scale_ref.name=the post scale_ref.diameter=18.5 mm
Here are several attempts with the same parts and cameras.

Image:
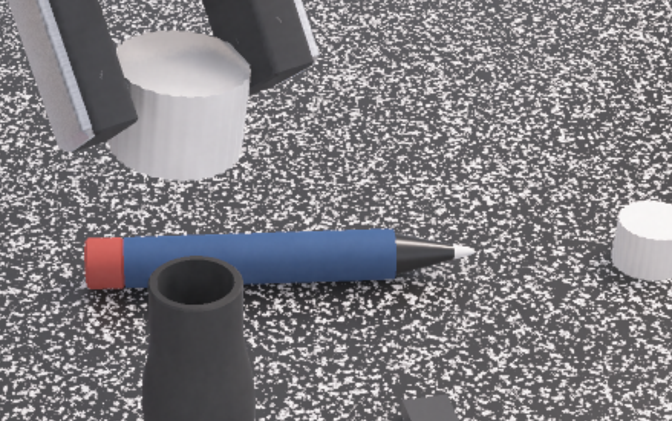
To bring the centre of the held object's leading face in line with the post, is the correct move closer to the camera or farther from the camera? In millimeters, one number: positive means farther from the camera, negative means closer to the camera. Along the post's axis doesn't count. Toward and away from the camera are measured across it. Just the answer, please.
3.7
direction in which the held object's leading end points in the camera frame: [-0.08, 0.77, 0.64]
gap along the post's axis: 32.3 mm

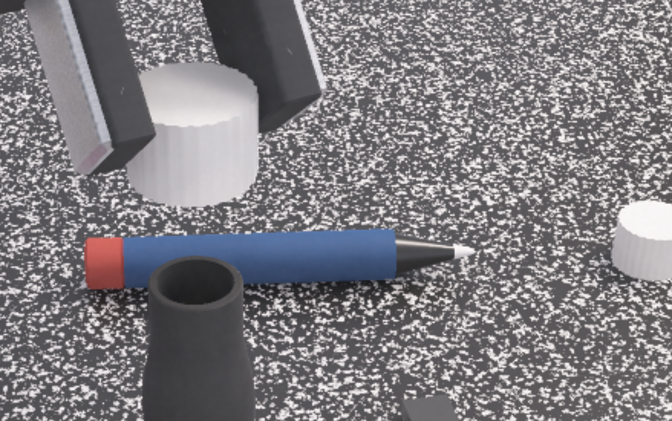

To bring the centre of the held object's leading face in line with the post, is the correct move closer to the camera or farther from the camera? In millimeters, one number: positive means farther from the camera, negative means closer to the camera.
0.0
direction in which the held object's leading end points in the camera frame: [0.02, 0.77, 0.63]
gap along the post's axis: 24.4 mm

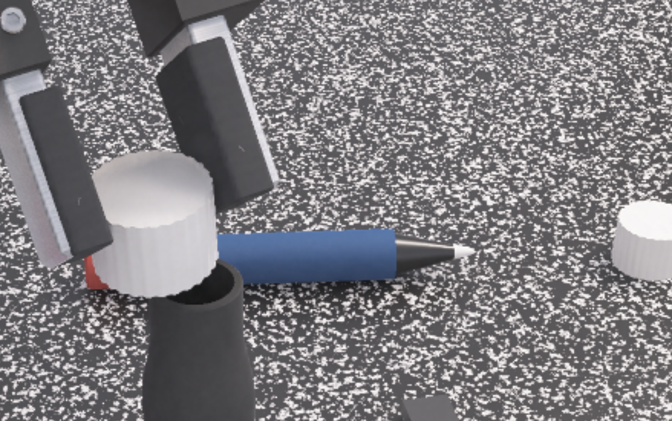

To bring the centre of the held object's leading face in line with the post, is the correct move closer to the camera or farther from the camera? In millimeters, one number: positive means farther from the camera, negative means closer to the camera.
0.6
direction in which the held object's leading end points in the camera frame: [0.07, 0.72, 0.69]
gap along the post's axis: 6.5 mm

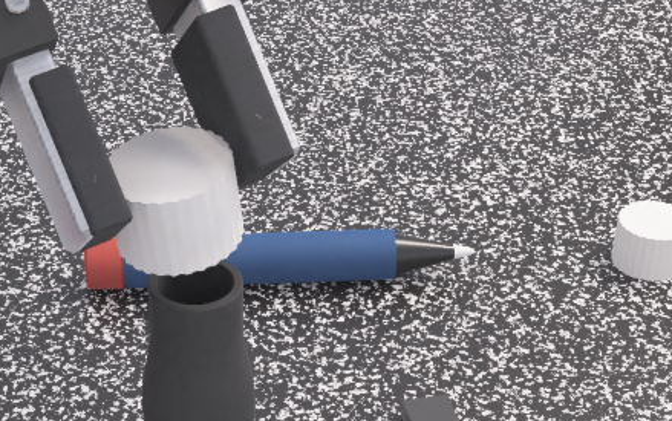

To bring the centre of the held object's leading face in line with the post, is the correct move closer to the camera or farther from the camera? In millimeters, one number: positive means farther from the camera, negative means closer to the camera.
2.3
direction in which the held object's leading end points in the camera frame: [0.15, 0.72, 0.67]
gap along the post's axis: 12.3 mm

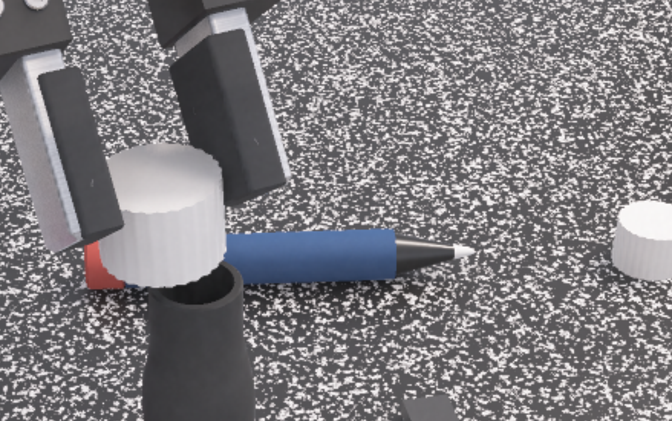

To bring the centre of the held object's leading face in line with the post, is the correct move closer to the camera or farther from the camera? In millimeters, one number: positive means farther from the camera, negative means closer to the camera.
1.9
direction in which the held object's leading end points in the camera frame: [0.06, 0.76, 0.64]
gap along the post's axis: 8.8 mm
